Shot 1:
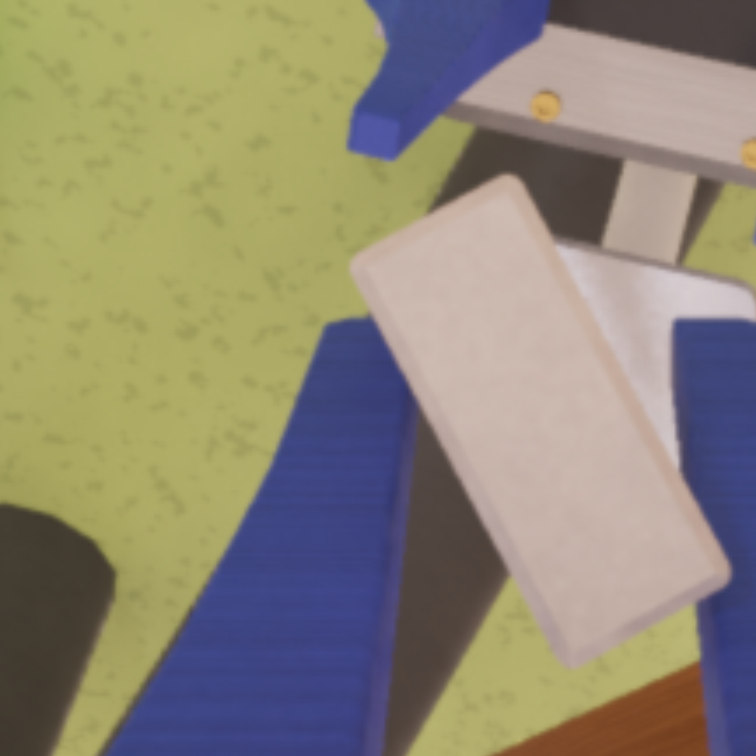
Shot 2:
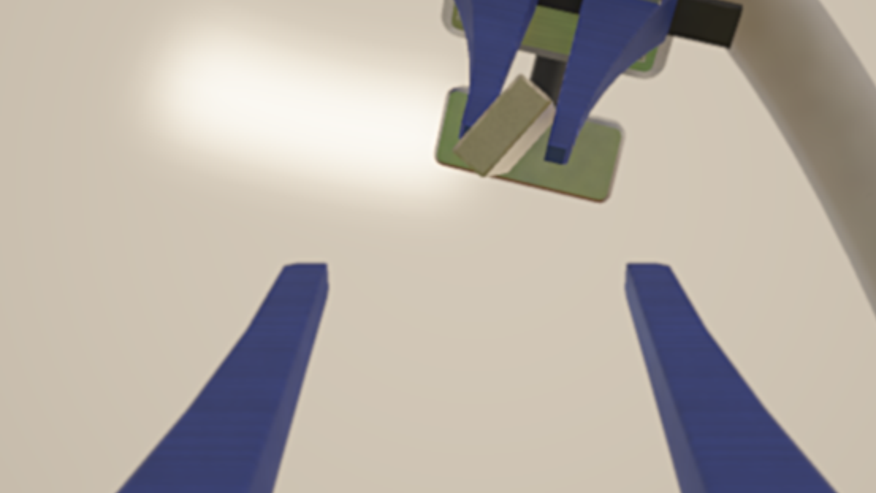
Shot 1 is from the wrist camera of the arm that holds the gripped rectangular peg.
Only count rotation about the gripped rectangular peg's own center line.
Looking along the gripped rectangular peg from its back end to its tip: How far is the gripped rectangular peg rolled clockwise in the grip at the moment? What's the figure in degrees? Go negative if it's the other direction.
-29
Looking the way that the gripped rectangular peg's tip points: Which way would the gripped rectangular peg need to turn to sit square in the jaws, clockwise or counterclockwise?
Clockwise
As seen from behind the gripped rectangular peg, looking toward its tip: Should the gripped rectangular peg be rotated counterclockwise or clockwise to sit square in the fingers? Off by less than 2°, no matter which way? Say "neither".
Clockwise
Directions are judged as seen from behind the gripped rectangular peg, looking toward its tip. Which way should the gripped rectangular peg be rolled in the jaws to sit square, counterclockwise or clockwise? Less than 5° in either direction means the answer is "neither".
Clockwise
